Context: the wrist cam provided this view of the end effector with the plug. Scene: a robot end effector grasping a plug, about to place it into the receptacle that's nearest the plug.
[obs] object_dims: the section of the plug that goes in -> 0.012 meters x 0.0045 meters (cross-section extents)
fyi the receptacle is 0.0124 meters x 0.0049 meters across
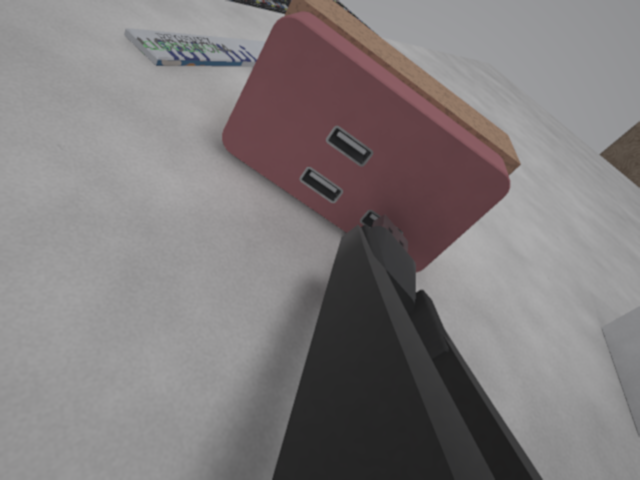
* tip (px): (390, 231)
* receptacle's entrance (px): (381, 226)
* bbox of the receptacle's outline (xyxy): [361, 210, 401, 242]
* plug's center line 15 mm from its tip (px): (387, 257)
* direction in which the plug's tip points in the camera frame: [0.21, -0.50, 0.84]
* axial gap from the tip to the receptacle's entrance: 3.5 mm
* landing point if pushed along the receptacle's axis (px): (391, 225)
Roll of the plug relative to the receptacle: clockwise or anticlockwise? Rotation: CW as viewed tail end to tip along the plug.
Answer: clockwise
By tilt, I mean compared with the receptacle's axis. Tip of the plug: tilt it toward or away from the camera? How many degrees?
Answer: Toward, 2°
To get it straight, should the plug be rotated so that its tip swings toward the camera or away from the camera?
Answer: Toward the camera
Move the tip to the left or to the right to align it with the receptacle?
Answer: left
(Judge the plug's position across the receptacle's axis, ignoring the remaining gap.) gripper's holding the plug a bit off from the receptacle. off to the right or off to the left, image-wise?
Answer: to the right
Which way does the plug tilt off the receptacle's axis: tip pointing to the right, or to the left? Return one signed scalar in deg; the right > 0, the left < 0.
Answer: -2
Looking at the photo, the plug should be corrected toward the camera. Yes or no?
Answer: No
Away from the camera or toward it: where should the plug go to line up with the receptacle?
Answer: Away from it
